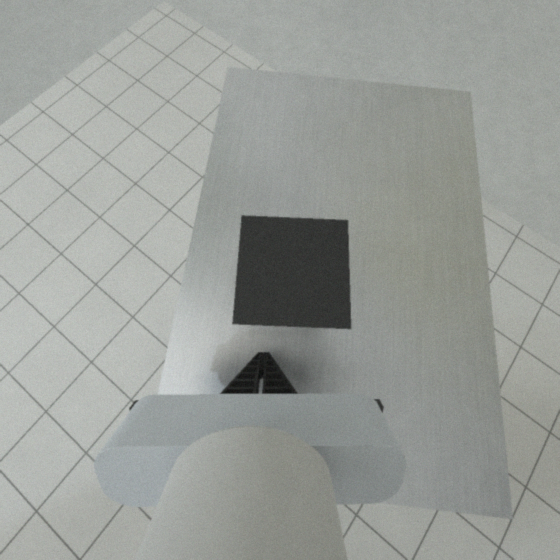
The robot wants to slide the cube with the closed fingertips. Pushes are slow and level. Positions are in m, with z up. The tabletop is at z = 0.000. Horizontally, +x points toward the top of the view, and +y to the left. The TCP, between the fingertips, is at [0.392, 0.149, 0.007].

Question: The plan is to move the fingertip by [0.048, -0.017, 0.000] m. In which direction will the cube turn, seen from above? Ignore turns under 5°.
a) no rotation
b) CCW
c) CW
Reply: a

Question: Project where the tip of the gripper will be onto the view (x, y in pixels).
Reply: [285, 295]
